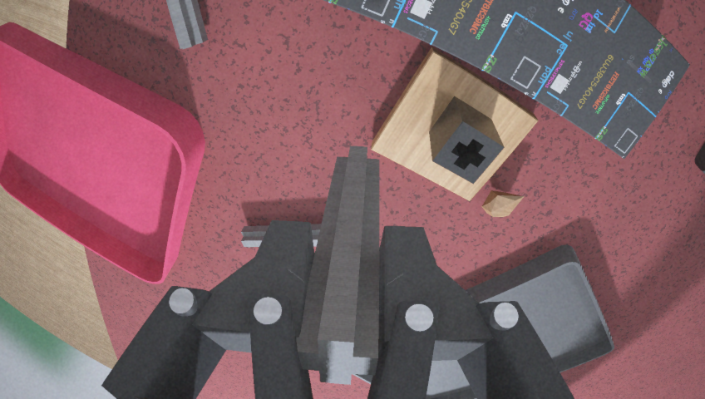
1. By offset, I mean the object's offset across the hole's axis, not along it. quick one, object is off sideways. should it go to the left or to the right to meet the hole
to the right
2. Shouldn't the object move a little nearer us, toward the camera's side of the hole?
No
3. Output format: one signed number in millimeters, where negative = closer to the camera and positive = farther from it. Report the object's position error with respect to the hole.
-15.1
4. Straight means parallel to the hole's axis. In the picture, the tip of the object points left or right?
left
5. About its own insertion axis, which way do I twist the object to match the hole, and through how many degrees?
Clockwise, through 24.7 degrees.
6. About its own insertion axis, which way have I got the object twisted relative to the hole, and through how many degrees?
Counterclockwise, through 24.7 degrees.
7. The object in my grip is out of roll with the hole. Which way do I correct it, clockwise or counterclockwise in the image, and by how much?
Clockwise, by 24.7°.
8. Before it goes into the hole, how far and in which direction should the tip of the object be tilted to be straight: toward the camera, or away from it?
5.5° toward the camera
